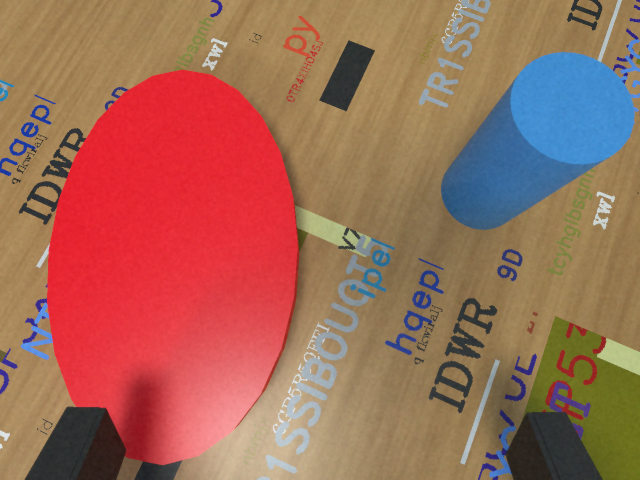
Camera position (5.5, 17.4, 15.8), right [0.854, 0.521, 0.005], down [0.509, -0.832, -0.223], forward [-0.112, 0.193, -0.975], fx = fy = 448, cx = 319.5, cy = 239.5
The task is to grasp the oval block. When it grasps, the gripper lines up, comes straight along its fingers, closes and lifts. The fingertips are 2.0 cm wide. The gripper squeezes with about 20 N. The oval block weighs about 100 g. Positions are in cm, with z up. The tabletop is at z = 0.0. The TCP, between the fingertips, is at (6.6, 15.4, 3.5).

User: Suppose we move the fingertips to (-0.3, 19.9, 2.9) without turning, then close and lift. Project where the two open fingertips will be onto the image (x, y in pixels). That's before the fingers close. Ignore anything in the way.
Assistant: (33, 166) and (367, 170)

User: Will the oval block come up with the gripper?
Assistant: No.
